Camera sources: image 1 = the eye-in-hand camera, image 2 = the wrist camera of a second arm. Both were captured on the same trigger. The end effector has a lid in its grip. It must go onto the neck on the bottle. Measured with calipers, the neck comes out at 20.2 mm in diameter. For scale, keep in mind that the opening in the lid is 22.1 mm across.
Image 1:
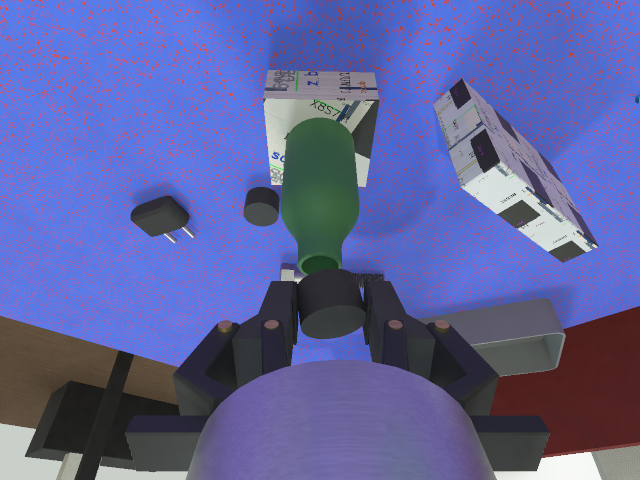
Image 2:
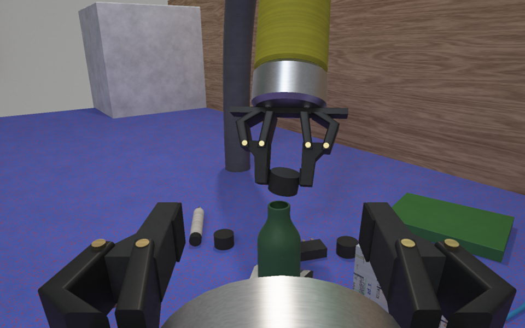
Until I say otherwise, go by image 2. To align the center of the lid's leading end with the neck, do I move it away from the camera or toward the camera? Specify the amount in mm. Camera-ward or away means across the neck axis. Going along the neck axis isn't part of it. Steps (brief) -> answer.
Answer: Image 2: leading end at (282,190), neck at (278,204)
Image 1: leading end at (326,286), neck at (319,266)
Let g be the gap along the axis, d the offset away from image 2's camera, and s the offset to the right in image 2
s ≈ 3.2 mm
In image 2 it looks 12.7 mm out along the axis: 0.91 g + 0.42 d = 12.7
In image 1 it looks 8.4 mm out along the axis: 0.82 g - 0.57 d - 0.07 s = 8.4
Solving: g = 12.6 mm, d = 3.0 mm
Answer: toward, 3.0 mm
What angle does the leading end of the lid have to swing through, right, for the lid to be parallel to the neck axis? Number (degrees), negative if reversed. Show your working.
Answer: Leading end at (282,190)
10 mm back along its center line: (284,180)
If it were straight, that would be at (282,179)
The difference has a component of 1.8 px right
At about 1.14 px/mm, that's 1.8 / 1.14 = 1.6 mm
Its tail end leans asin(1.6 / 10) = 9° that way, so its leading end points left
Answer: 9
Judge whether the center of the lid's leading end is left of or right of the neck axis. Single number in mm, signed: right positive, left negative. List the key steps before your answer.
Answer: Leading end at (282,190), neck at (278,204)
Gap along the axis ≈ 12.7 mm
Pushed straight on, it lands at (282,203)
Its miss has a component of 3.6 px right
Scale that way ≈ 1.12 px/mm
Offset = 3.6 / 1.12 = 3.2 mm
Answer: 3.2
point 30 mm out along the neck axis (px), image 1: (319,328)
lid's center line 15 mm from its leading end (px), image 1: (333,318)
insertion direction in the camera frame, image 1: [0.00, -0.78, 0.63]
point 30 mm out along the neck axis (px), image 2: (278,173)
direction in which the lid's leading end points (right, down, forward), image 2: [-0.15, 0.94, 0.32]
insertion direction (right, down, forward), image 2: [0.02, 0.95, 0.31]
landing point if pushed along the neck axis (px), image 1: (326,262)
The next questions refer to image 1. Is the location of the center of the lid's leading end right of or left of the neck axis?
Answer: right
